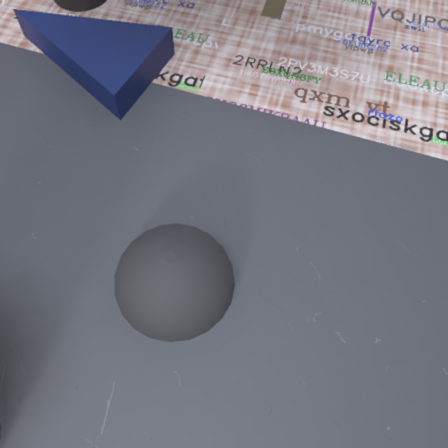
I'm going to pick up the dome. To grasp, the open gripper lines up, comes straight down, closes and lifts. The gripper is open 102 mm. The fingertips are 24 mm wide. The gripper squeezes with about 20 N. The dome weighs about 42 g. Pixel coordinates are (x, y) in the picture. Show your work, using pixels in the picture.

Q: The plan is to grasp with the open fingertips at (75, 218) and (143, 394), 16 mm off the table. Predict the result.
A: Way in: clear.
The fingers overlap it by 6 mm from their tips.
They meet a corner or a slope.
That's too steep for friction to hold.
Answer: It slips out as the fingers close.
